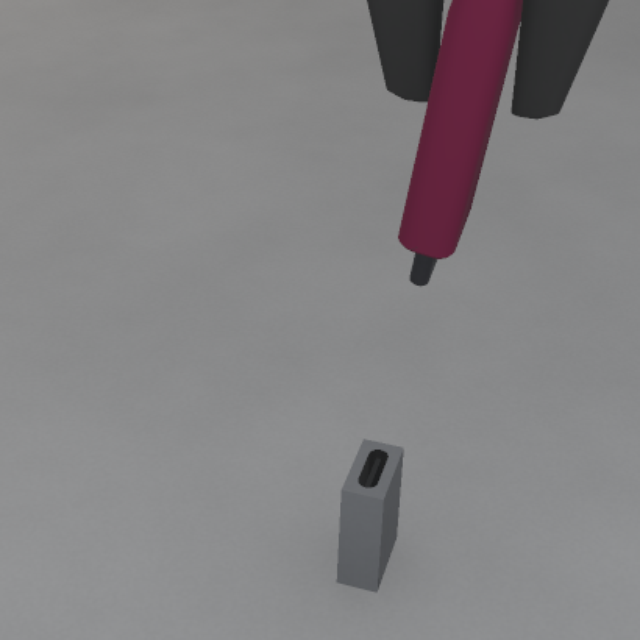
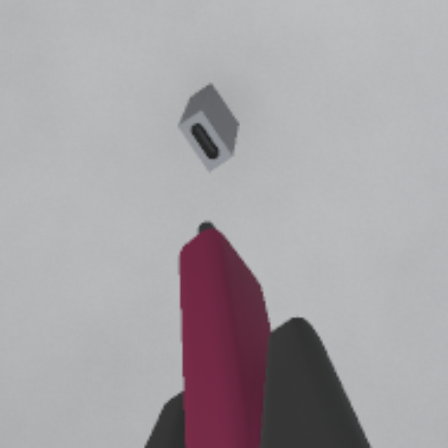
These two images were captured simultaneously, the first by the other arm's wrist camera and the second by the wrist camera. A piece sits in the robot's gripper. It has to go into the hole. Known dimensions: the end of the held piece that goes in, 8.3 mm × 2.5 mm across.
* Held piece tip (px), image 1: (424,267)
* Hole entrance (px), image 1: (373,468)
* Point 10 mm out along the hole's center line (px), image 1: (377,412)
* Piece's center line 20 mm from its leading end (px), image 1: (455,139)
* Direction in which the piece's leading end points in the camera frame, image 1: [-0.14, 0.80, 0.58]
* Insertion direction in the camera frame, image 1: [-0.04, 0.90, 0.44]
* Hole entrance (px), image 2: (205,141)
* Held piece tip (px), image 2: (216,242)
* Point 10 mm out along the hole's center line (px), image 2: (198,163)
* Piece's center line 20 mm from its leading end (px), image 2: (229,340)
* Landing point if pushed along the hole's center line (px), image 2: (236,140)
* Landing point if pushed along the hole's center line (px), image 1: (406,492)
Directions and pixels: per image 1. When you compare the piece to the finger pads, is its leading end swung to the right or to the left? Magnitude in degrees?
8° left
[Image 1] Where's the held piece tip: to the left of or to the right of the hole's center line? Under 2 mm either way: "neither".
Right
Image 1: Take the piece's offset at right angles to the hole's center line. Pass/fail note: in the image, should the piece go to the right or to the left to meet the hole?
To the left
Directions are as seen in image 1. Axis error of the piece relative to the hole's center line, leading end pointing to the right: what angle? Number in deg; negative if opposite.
-7
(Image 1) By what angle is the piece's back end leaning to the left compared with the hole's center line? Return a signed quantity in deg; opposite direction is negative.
-7
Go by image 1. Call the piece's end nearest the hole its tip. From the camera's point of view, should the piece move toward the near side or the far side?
Toward the far side.
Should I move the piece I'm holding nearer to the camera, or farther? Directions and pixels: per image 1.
I should move it farther.
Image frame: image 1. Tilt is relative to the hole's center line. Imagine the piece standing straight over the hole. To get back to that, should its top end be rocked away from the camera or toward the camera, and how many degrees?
Away from the camera, 9 degrees.
